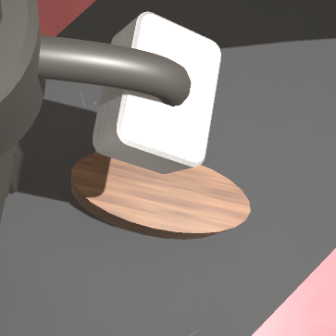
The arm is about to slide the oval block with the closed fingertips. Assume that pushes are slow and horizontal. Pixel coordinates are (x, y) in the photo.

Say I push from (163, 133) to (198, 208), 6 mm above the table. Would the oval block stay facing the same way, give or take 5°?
No
